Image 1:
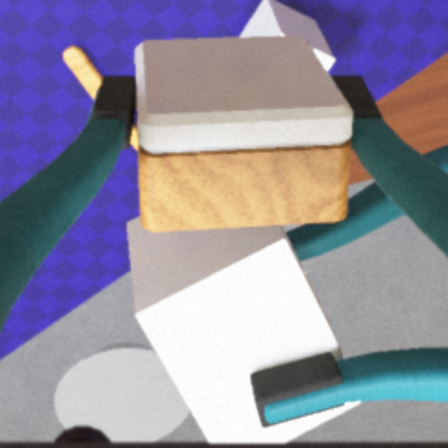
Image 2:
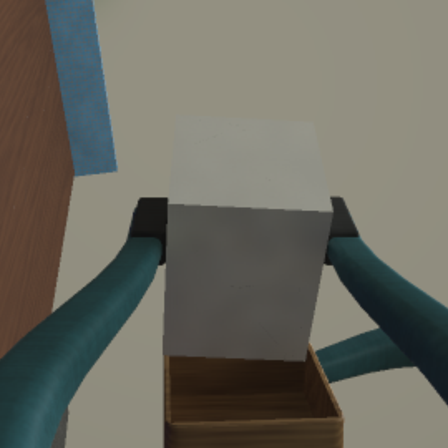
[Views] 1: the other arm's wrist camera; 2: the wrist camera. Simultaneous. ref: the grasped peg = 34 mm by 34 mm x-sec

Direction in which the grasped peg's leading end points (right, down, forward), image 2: [-0.06, 0.87, 0.49]
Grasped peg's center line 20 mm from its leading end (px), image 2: (238, 244)
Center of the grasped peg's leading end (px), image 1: (198, 230)
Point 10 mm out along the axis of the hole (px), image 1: (231, 212)
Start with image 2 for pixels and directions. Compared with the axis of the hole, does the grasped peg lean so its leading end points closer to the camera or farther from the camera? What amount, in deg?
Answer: 24 degrees farther
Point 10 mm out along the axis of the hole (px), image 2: (246, 338)
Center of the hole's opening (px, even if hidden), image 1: (232, 171)
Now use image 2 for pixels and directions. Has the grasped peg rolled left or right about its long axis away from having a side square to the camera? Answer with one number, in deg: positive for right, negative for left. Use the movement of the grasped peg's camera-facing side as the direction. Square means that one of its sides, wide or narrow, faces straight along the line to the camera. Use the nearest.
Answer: 6
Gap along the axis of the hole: 16 mm
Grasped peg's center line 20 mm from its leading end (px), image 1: (234, 297)
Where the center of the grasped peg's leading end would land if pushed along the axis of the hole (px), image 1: (198, 166)
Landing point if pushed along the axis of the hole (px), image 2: (231, 363)
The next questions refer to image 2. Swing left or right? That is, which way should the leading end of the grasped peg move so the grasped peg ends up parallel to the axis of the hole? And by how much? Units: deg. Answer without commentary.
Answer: 4 degrees right
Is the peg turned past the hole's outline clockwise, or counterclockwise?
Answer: clockwise
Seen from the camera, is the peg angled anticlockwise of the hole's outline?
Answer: No
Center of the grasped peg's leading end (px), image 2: (232, 303)
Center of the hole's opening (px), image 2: (245, 376)
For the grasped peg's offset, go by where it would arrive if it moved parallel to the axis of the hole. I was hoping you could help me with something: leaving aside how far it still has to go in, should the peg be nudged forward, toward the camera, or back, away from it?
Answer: forward
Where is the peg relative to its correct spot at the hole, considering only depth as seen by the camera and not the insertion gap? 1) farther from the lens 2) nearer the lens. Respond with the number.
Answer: 1
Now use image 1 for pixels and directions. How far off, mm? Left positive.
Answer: 8 mm
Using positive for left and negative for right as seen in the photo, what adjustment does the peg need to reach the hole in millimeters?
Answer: -8 mm
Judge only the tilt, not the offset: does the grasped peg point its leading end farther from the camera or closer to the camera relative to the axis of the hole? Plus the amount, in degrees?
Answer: 2 degrees closer
